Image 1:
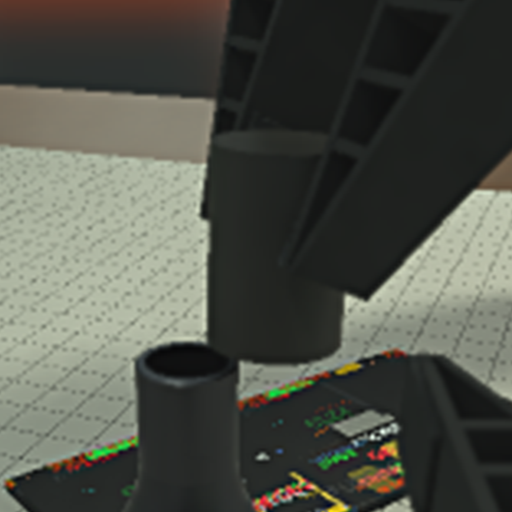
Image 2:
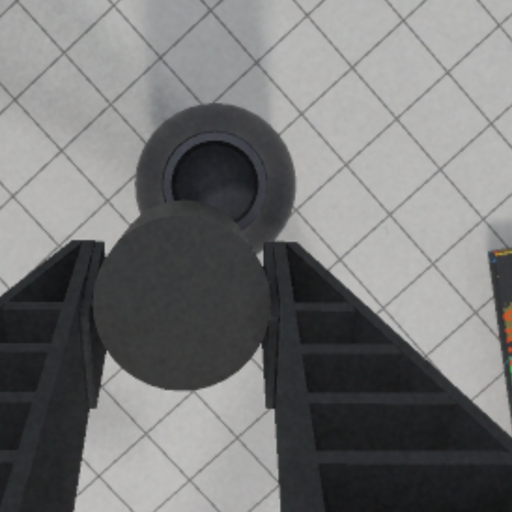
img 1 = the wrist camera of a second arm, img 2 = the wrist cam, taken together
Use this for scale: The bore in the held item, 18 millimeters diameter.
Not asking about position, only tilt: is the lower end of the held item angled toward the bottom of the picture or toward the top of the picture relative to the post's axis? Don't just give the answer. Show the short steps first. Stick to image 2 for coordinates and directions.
Lower end at (184, 270)
30 mm back along its center line: (182, 303)
If it were straight, that would be at (175, 292)
The difference has a component of 11.6 px toward the bottom of the picture
At about 8.27 px/mm, that's 11.6 / 8.27 = 1.4 mm
Its back end leans asin(1.4 / 30) = 3° that way, so its lower end points toward the top of the picture
So: Up
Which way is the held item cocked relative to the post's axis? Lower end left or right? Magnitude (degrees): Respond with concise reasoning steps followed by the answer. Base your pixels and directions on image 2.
Lower end at (184, 270)
30 mm back along its center line: (182, 303)
If it were straight, that would be at (175, 292)
The difference has a component of 7.0 px right
At about 8.31 px/mm, that's 7.0 / 8.31 = 0.8 mm
Its back end leans asin(0.8 / 30) = 2° that way, so its lower end points left
So: Left, 2°
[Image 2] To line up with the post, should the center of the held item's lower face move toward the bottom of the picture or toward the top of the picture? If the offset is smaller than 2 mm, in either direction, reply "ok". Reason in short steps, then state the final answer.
Lower end at (184, 270), post at (214, 184)
Gap along the axis ≈ 2.6 mm
Pushed straight on, it lands at (184, 268)
Its miss has a component of 83.9 px toward the bottom of the picture
Scale that way ≈ 6.5 px/mm
Offset = 83.9 / 6.5 = 12.9 mm
So: Up
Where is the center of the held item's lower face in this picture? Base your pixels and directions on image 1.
(273, 341)
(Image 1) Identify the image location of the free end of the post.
(186, 360)
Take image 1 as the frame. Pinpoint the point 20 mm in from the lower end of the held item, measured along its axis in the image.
(279, 215)
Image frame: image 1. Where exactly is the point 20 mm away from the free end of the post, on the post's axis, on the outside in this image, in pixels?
(184, 236)
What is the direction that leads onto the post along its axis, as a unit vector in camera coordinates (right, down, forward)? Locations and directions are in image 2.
[-0.01, -0.12, 0.99]
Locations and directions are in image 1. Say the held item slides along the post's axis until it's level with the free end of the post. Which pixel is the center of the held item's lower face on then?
(273, 356)
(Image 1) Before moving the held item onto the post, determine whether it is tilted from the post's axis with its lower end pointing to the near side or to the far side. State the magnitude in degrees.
Near side, 3°
